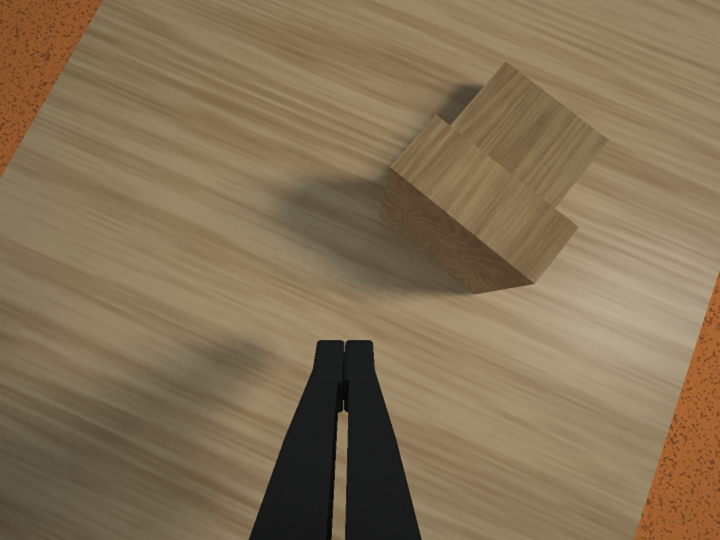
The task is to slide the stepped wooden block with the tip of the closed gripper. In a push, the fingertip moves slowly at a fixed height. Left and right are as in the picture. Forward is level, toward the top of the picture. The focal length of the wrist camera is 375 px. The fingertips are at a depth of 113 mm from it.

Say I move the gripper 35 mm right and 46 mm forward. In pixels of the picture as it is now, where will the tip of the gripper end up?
[456, 208]

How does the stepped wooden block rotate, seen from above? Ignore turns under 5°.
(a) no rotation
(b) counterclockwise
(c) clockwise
a
